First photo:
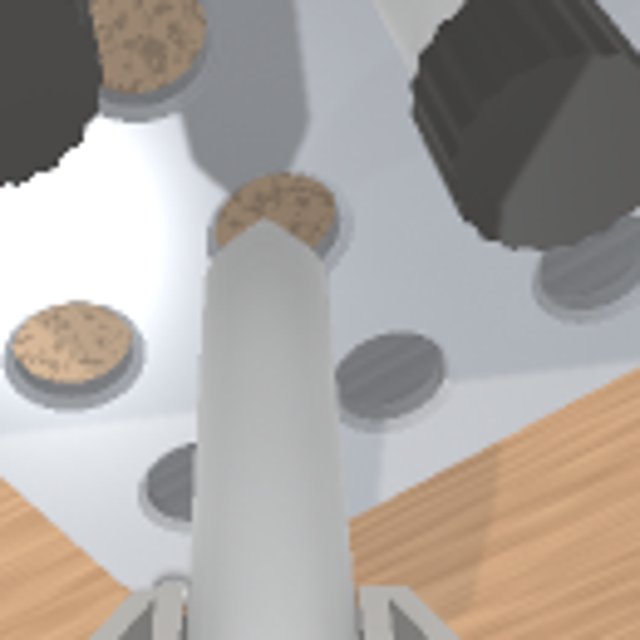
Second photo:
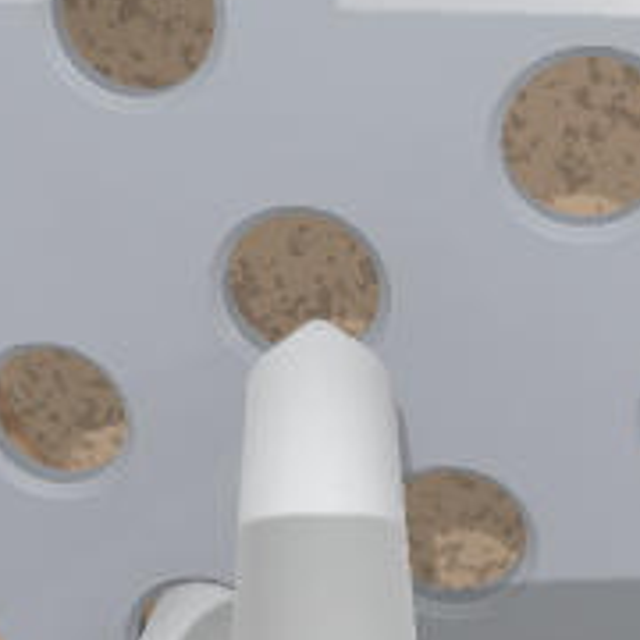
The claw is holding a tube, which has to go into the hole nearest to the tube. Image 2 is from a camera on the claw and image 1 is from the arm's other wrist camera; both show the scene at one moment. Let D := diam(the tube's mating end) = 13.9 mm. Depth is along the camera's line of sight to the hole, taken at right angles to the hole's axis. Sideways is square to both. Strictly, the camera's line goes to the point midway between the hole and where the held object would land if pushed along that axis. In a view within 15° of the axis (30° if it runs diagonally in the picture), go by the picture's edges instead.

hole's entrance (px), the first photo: (280, 234)
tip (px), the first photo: (264, 232)
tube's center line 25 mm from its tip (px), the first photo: (266, 347)
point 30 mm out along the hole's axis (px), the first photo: (332, 393)
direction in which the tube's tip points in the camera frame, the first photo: [0.04, -0.58, 0.82]
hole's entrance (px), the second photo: (298, 295)
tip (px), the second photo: (318, 334)
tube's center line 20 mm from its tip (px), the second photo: (320, 444)
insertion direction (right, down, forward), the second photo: [0.21, -0.48, 0.85]
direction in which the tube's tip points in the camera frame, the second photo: [0.04, -0.58, 0.82]
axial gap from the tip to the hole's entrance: 3.1 mm
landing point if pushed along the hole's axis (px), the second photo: (323, 322)
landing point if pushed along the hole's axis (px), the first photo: (260, 218)

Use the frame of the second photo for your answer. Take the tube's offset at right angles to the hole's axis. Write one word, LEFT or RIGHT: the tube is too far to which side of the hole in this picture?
RIGHT

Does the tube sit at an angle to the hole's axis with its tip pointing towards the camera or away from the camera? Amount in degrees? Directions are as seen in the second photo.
2 degrees towards

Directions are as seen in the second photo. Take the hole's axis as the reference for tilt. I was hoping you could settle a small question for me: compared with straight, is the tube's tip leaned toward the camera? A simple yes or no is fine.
Yes

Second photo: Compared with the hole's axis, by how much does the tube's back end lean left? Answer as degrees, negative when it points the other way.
-11

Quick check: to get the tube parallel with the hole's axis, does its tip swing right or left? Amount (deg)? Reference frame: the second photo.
11 degrees right

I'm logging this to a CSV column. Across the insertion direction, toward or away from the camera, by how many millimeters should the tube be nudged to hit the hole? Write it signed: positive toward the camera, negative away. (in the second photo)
1.5

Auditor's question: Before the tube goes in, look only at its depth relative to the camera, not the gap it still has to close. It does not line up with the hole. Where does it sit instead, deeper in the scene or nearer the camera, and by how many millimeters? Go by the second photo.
Deeper in the scene, 1.5 mm

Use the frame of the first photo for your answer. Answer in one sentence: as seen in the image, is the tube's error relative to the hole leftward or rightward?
Its error is leftward.

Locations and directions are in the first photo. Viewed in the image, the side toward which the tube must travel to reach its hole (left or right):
Right
